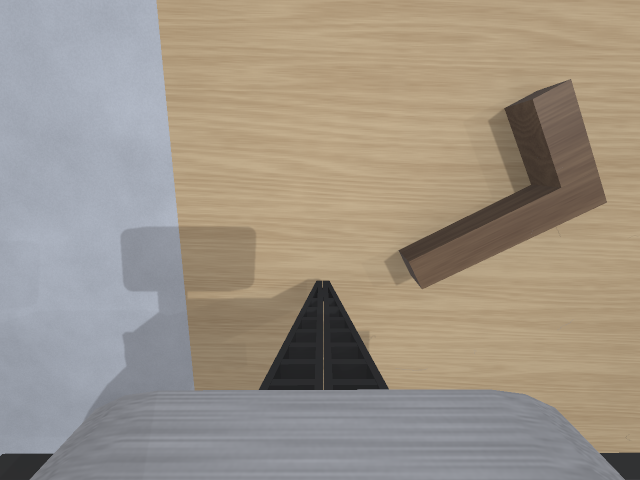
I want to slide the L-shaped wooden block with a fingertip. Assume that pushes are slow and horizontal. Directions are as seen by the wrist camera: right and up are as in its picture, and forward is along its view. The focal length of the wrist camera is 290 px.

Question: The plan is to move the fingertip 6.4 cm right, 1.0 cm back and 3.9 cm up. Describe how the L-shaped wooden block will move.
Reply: It slides along with almost no turn.

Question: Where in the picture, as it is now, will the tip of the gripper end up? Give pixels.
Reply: (456, 216)

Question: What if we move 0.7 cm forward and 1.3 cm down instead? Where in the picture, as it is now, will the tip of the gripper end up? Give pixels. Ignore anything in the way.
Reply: (322, 316)

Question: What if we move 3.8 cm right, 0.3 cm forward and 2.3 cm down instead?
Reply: (395, 336)

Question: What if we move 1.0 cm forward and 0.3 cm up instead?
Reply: (322, 286)

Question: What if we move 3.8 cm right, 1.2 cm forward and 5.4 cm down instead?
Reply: (390, 387)

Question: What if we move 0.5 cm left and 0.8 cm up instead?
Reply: (313, 278)
